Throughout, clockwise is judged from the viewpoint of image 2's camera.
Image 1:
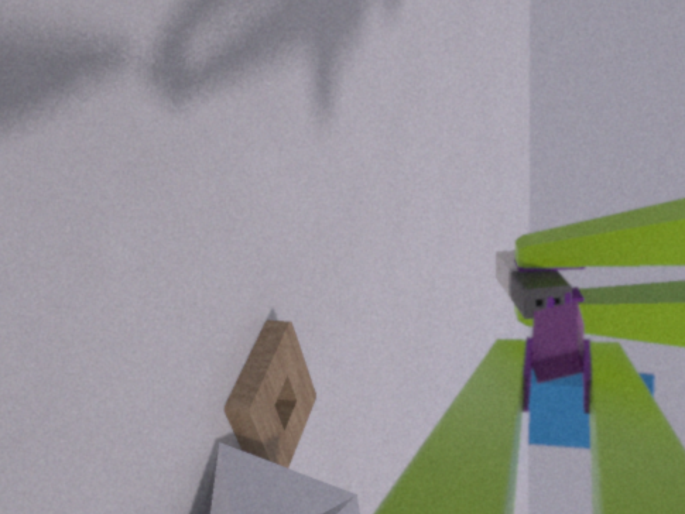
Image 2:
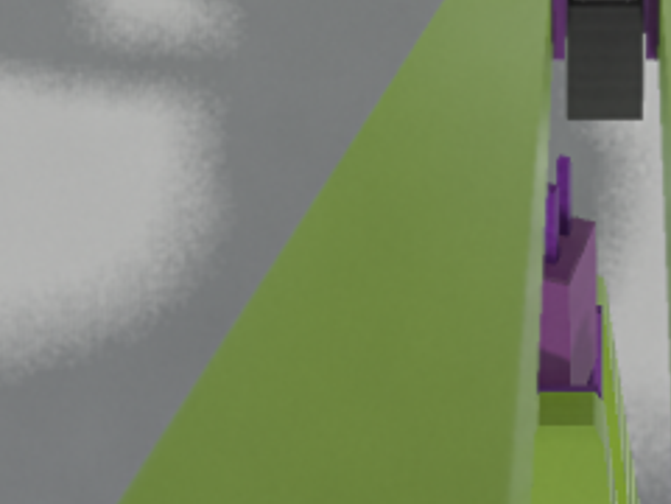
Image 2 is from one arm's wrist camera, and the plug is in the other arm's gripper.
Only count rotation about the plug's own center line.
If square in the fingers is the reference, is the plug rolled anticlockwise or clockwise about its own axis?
Clockwise

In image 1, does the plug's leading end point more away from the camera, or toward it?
Away

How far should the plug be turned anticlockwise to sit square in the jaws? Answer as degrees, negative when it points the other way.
+17
